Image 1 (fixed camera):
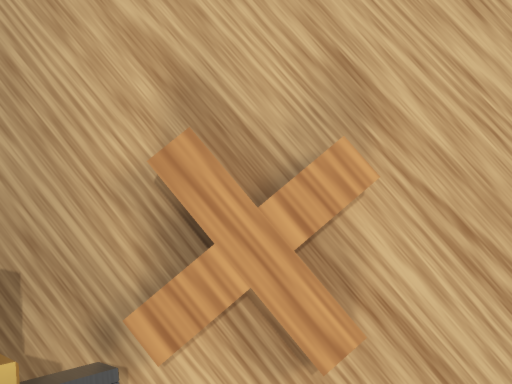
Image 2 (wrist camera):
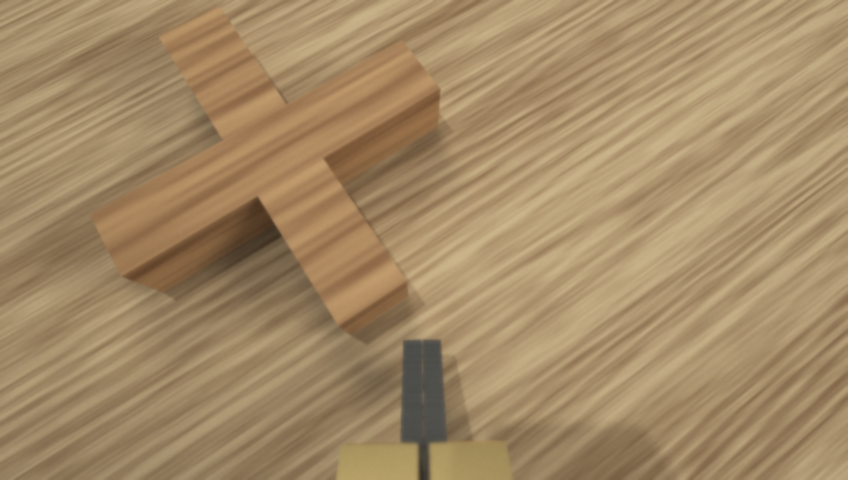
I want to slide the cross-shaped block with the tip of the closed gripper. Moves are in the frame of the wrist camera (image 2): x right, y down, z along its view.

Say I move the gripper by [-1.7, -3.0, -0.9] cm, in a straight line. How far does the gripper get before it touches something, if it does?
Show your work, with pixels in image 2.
Path of the gripper's tip: [422, 364] to [352, 251]
Height above the table: 1.2 cm to 2.9 cm
After 1.9 cm, a finger hits the cross-shaped block at [368, 305].
Answer: About 1.9 cm
